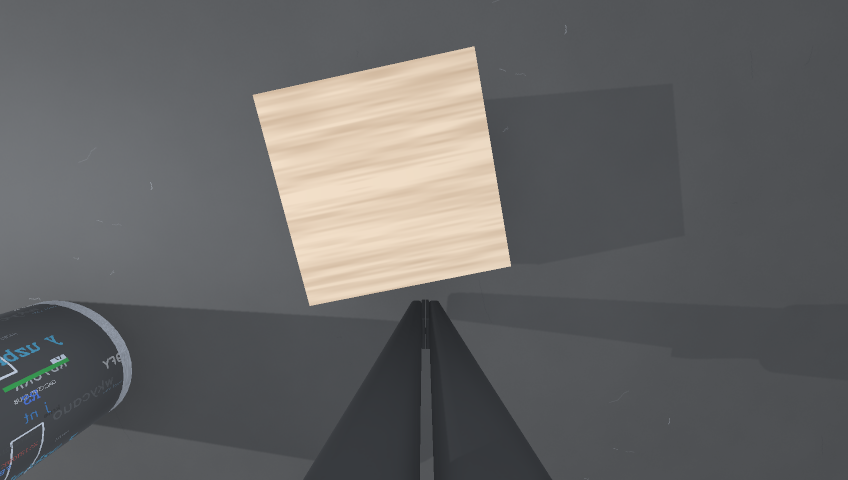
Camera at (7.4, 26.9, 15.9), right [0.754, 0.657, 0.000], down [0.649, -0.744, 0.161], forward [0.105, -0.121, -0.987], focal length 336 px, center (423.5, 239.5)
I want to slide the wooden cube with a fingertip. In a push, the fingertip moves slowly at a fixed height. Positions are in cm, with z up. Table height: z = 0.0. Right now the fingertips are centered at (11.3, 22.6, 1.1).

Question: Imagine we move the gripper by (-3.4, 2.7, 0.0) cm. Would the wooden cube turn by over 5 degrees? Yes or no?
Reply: No

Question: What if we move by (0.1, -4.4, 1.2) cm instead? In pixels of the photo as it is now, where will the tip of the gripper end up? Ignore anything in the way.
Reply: (362, 395)

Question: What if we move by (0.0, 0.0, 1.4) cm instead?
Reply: (425, 325)
